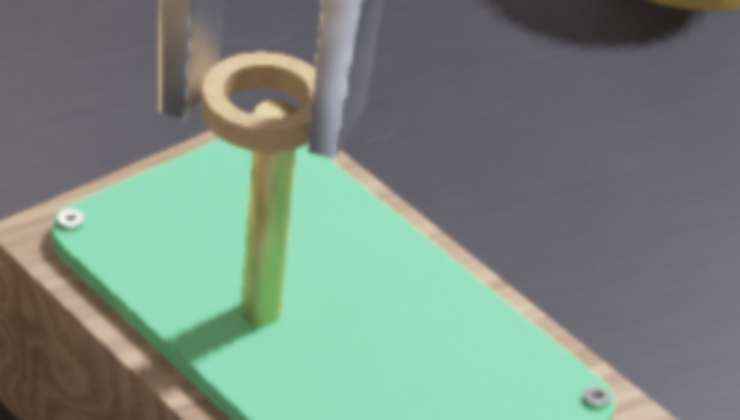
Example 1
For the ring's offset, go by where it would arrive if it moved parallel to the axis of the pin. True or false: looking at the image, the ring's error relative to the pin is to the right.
False
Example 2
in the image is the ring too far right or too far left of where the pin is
too far left
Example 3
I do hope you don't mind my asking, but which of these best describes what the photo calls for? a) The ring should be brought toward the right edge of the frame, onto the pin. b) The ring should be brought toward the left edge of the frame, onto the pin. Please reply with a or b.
a
